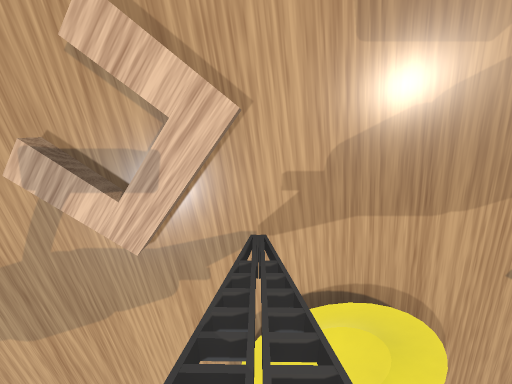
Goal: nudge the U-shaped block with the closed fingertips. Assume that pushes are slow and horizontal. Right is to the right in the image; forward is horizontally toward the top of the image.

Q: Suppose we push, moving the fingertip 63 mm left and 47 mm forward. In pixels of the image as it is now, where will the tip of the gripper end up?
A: (156, 171)

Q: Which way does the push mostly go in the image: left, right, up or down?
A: left

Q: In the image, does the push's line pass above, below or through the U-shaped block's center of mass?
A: Through it

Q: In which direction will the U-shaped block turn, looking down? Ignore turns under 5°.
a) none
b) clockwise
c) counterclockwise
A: a
